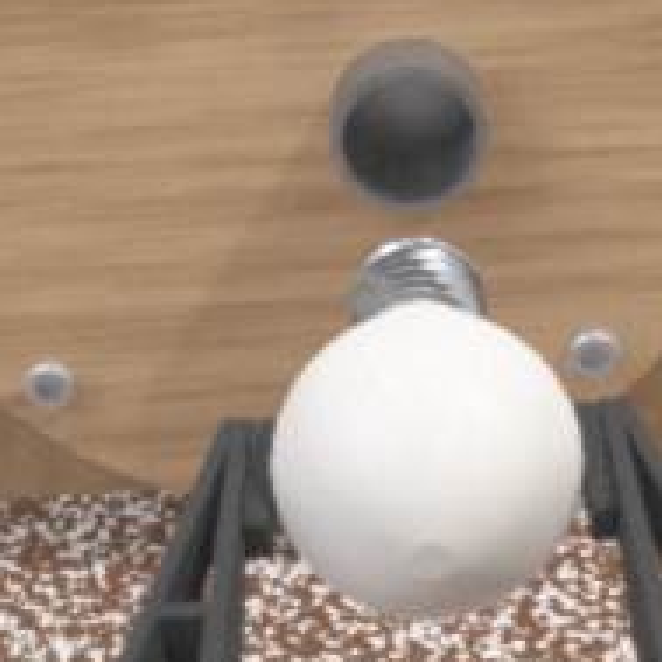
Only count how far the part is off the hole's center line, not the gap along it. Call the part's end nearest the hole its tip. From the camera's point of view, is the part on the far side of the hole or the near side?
The far side
